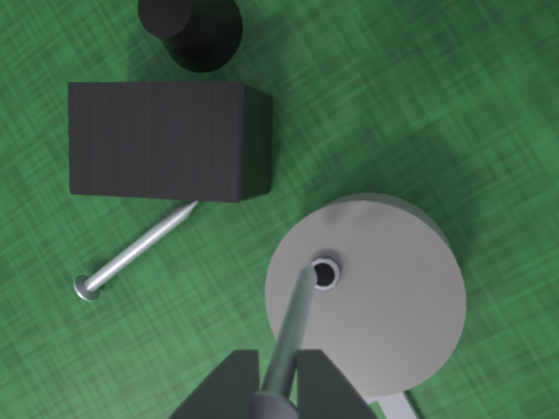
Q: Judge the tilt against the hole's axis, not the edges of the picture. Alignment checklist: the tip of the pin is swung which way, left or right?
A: left

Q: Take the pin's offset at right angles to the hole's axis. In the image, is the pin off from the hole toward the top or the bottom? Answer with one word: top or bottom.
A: top

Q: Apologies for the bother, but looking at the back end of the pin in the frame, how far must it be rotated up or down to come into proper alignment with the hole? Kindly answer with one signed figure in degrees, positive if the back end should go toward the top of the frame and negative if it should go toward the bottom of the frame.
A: +14°

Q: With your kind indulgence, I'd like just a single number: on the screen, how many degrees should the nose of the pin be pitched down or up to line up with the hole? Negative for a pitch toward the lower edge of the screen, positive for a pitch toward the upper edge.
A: -14°

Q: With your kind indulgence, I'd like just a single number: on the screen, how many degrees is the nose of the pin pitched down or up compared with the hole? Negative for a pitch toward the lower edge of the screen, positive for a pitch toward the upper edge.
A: +14°

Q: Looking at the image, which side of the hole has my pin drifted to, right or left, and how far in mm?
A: Left, 1.9 mm

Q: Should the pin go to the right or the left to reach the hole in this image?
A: The right

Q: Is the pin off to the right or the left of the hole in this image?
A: The left
